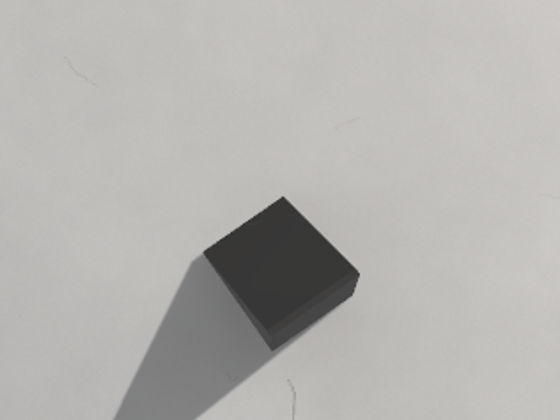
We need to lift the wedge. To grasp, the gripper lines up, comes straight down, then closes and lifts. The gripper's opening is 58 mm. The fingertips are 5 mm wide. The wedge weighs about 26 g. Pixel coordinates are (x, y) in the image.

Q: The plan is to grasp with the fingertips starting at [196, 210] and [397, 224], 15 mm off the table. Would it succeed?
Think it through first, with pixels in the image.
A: Way in: clear.
The fingers overlap it by 6 mm from their tips.
They meet a corner or a slope.
That's too steep for friction to hold.
Answer: No
